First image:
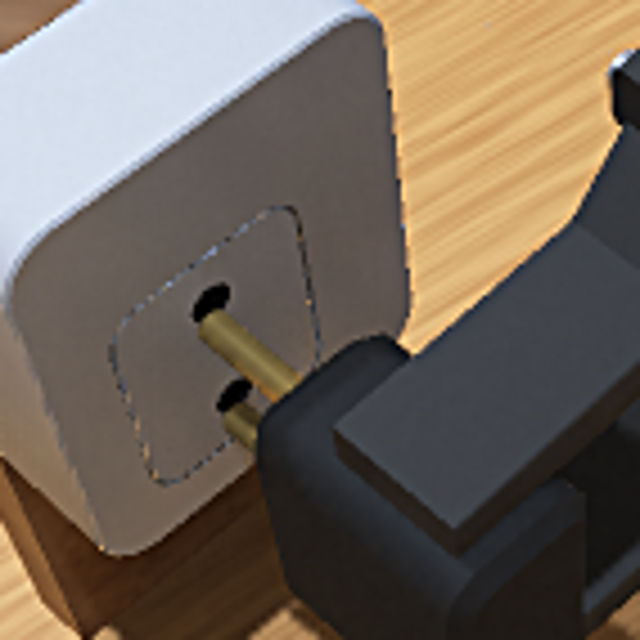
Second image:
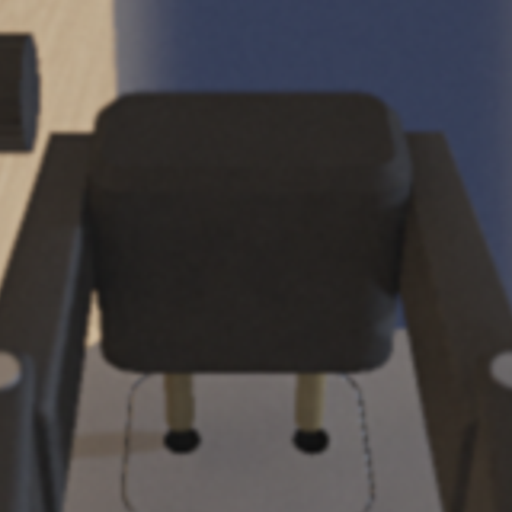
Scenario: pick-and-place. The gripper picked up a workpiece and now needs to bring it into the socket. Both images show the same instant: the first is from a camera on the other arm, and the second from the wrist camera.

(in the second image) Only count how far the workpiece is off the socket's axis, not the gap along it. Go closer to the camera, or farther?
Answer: Closer.
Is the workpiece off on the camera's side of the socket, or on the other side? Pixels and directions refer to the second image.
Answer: the other side
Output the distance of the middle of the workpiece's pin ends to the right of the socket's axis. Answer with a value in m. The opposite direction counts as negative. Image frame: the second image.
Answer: -0.0004
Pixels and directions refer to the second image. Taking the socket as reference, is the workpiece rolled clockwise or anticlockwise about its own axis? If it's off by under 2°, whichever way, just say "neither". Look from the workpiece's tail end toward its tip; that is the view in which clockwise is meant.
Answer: neither
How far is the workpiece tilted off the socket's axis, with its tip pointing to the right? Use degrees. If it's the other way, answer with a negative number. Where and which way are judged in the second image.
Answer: 0.0
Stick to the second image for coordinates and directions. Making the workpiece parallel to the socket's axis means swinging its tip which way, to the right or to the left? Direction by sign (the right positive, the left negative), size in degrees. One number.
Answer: 0.0
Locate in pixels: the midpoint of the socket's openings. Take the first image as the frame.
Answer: (223, 351)
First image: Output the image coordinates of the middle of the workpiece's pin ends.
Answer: (222, 370)
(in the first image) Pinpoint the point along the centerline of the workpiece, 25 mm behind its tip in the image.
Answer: (365, 493)
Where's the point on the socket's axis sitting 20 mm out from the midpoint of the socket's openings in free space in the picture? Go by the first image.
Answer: (336, 448)
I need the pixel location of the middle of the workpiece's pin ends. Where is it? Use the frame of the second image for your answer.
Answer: (244, 422)
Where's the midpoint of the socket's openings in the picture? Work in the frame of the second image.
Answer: (246, 440)
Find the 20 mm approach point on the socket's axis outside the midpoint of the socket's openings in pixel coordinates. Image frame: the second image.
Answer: (248, 339)
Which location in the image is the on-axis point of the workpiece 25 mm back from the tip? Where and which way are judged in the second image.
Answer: (245, 293)
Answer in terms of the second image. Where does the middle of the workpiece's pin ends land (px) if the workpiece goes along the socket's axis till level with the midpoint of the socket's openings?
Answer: (244, 430)
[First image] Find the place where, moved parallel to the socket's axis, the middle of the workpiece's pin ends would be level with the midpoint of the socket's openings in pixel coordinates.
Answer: (212, 361)
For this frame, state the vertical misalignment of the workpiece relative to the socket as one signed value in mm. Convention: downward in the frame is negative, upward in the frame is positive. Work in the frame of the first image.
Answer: -1.8 mm
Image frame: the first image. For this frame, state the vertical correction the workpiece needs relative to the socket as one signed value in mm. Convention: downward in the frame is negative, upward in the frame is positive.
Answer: +1.8 mm
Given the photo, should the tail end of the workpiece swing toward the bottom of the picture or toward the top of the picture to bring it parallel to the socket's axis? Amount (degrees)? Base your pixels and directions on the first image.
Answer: 0.0°
